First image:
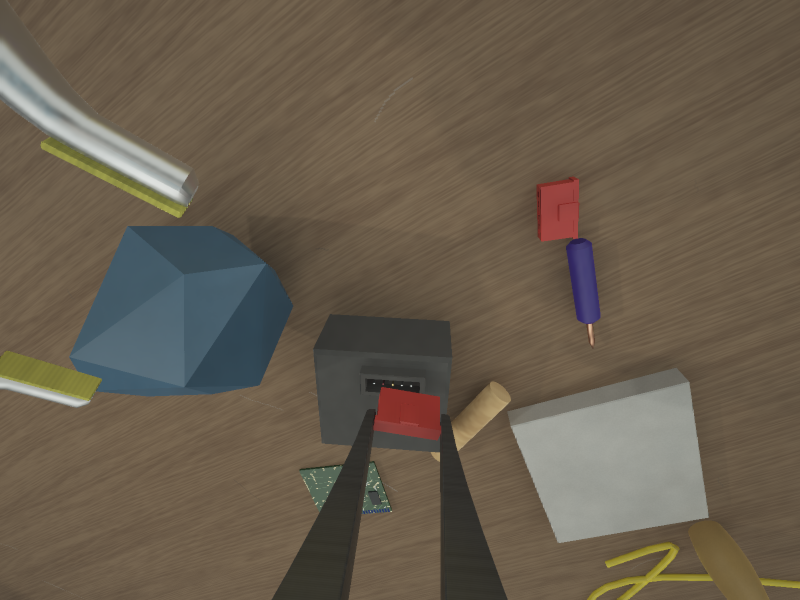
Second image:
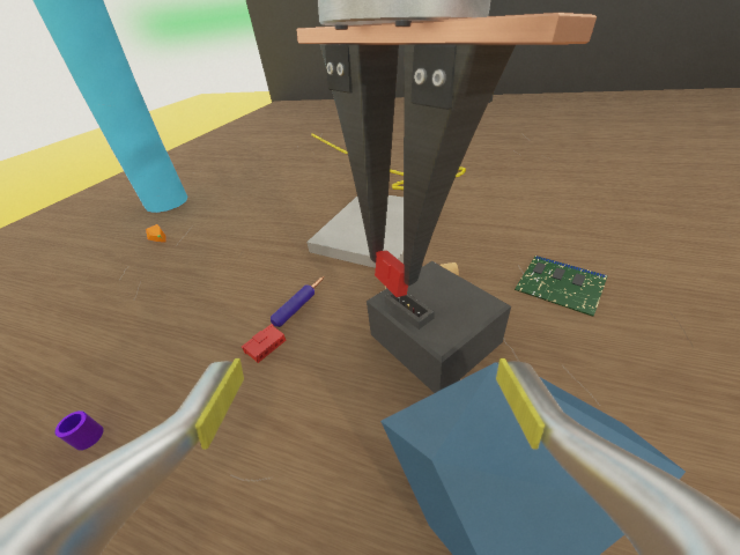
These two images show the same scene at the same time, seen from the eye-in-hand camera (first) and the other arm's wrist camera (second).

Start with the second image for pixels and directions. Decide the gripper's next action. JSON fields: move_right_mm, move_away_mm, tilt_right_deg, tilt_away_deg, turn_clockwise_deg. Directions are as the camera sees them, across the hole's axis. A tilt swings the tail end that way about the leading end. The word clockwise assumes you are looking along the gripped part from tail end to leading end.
{"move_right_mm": 10.0, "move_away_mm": -2.1, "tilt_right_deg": -10, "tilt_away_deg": -9, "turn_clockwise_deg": -10}

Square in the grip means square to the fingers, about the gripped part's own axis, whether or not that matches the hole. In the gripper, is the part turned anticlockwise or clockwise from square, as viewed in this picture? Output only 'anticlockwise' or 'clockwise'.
clockwise

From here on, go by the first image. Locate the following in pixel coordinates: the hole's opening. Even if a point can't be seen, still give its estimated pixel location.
x=392, y=386

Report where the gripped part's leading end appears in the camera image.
x=409, y=396

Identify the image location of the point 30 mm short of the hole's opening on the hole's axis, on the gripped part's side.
x=384, y=438

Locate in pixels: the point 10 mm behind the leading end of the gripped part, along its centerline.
x=407, y=417

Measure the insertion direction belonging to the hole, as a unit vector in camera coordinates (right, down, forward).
[0.08, -0.45, 0.89]

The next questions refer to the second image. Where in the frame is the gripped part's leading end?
x=390, y=285

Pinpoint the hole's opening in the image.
x=408, y=303

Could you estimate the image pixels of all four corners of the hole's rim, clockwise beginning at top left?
x=389, y=295, x=398, y=290, x=428, y=311, x=418, y=317

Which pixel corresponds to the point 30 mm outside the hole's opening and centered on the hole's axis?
x=407, y=262

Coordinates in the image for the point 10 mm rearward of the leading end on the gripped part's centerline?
x=392, y=270

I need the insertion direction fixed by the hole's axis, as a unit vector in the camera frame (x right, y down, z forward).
[0.09, 0.77, 0.63]

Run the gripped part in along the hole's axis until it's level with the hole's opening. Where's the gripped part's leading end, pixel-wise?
x=391, y=301

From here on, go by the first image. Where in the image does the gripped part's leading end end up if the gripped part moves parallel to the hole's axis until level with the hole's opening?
x=410, y=376

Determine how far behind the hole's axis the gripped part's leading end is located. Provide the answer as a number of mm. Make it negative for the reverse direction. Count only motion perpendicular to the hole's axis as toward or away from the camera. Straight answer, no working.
-6.8

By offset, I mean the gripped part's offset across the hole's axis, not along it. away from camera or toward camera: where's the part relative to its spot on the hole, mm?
toward camera, 6.8 mm
